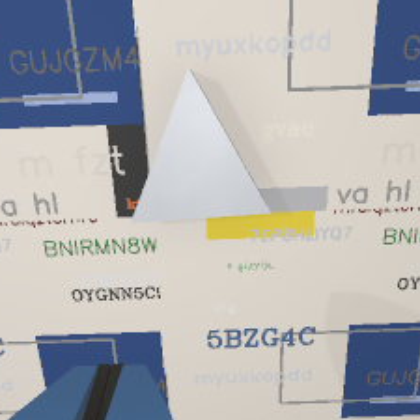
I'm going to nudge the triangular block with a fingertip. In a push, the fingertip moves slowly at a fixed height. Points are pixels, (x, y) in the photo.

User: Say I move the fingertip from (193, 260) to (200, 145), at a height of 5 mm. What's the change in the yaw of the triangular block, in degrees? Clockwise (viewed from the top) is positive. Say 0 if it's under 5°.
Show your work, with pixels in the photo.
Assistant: In the photo, it goes mostly up.
The center of mass is at (197, 165). Projected to the push's height, it's at (198, 161).
The push's line passes through the center of mass.
Pushing up, through the center of mass, slides it with almost no turn.
Answer: 0
